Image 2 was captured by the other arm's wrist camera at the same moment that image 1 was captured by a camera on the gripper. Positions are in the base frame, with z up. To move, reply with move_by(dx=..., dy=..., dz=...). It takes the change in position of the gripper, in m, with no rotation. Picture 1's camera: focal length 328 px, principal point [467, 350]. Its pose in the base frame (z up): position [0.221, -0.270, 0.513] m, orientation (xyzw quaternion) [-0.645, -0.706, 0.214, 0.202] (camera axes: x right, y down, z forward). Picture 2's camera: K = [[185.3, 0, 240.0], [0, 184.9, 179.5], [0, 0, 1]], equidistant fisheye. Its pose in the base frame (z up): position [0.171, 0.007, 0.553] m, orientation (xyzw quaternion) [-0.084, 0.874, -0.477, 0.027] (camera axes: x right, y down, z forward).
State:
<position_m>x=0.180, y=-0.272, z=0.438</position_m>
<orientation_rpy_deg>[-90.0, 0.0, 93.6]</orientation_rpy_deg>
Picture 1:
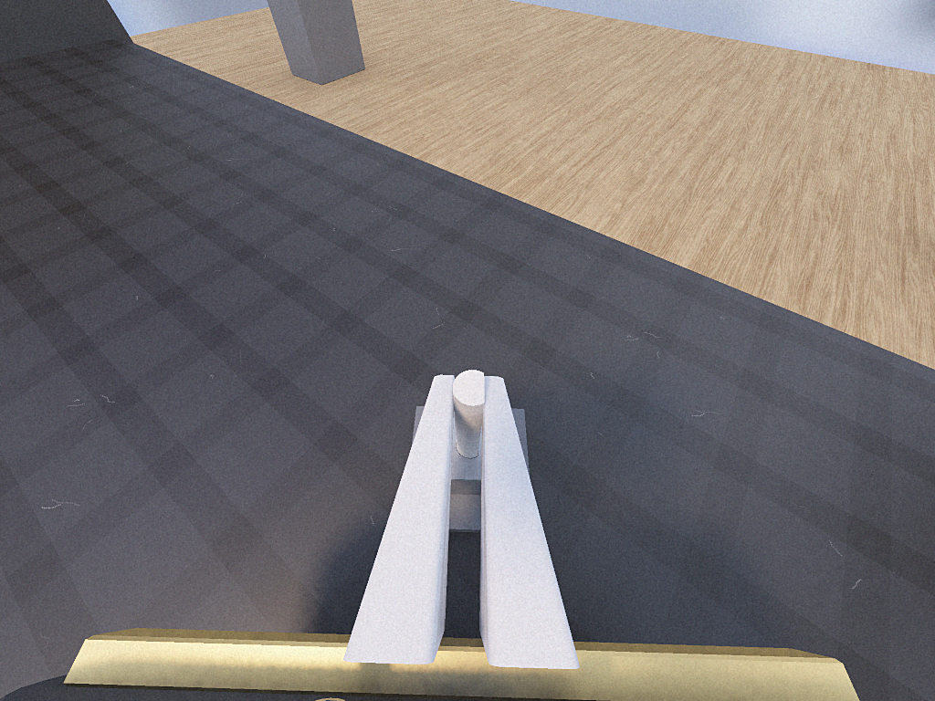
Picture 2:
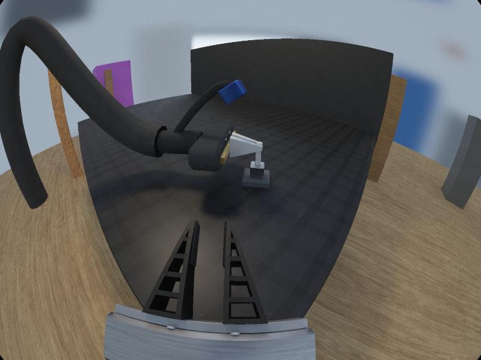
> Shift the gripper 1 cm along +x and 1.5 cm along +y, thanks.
move_by(dx=0.010, dy=0.015, dz=0.000)
